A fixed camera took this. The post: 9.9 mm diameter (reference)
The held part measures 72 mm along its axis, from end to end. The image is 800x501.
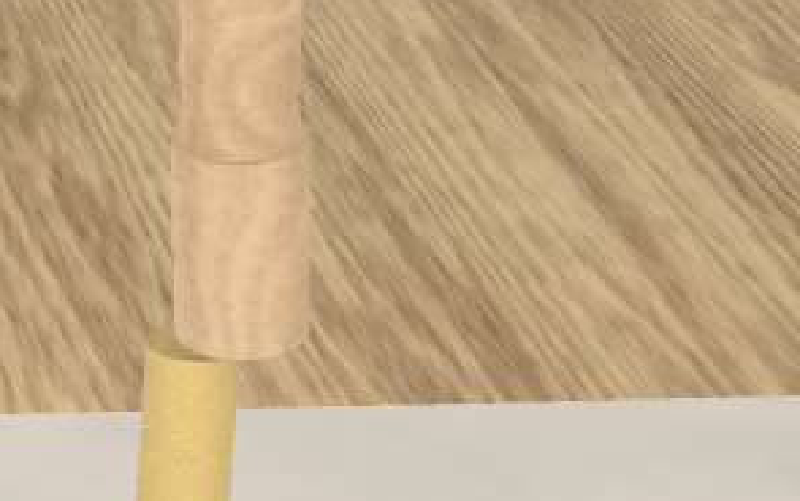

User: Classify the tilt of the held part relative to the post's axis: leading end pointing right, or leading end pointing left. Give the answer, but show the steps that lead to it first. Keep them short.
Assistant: Leading end at (241, 331)
30 mm back along its center line: (240, 61)
If it were straight, that would be at (264, 53)
The difference has a component of 23.7 px left
At about 10.08 px/mm, that's 23.7 / 10.08 = 2.4 mm
Its rear end leans asin(2.4 / 30) = 5° that way, so its leading end points right
=> right
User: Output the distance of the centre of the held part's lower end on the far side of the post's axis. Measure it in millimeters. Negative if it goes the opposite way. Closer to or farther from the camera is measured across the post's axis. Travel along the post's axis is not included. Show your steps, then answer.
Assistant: Leading end at (241, 331), post at (194, 343)
Gap along the axis ≈ 1.5 mm
Pushed straight on, it lands at (240, 345)
Its miss has a component of 1.4 px to the far side
Scale that way ≈ 3.75 px/mm
Offset = 1.4 / 3.75 = 0.4 mm
=> 0.4
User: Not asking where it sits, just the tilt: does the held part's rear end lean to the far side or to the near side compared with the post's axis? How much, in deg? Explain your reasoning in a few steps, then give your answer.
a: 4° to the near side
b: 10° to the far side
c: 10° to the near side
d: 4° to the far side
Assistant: If it were straight, the held part would be seen about 67° from end-on
It's seen about 63° from end-on
Its rear end leans 67 - 63 = 4° to the near side, so its leading end points to the far side
=> a
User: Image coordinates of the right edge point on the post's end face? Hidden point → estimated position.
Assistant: (241, 346)
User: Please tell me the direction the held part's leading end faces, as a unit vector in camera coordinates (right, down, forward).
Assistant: [0.02, 0.85, 0.53]
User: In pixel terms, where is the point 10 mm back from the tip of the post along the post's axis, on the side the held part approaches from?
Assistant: (200, 253)
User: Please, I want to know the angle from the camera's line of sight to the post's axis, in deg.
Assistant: 67°
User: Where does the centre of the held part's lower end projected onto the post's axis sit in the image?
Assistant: (195, 329)
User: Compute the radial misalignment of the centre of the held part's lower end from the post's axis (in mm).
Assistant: 4.8 mm
